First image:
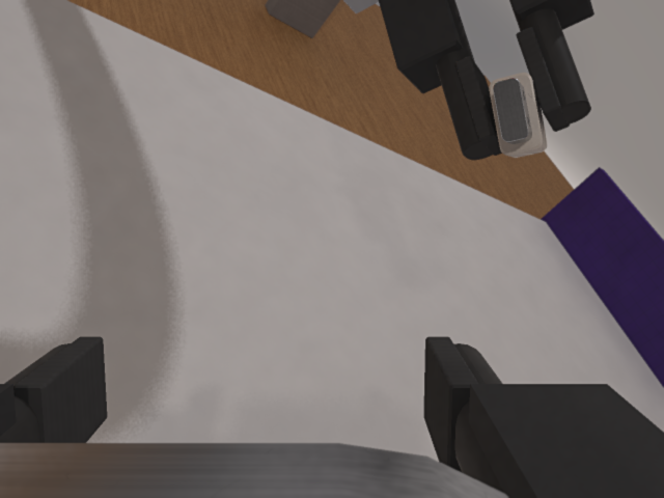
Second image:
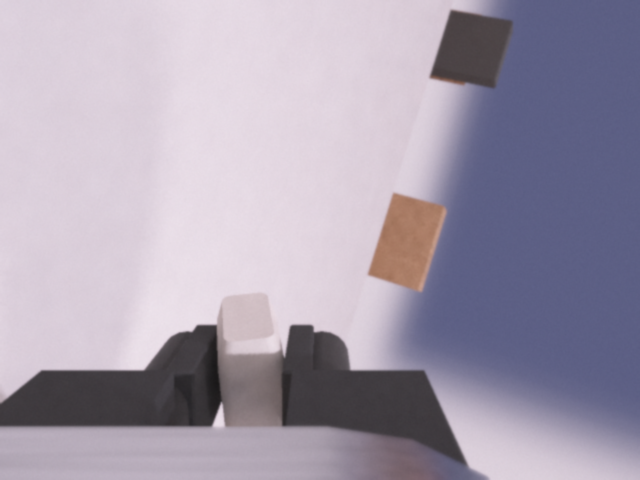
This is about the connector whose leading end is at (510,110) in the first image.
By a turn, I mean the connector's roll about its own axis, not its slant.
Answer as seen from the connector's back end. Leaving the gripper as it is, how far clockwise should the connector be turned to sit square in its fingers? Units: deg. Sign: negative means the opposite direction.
9
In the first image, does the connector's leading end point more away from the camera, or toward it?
Toward
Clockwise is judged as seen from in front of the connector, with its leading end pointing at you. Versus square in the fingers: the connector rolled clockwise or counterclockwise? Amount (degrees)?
Clockwise, 9°
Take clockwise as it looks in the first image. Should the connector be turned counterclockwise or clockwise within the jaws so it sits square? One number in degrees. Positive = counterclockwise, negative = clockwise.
9
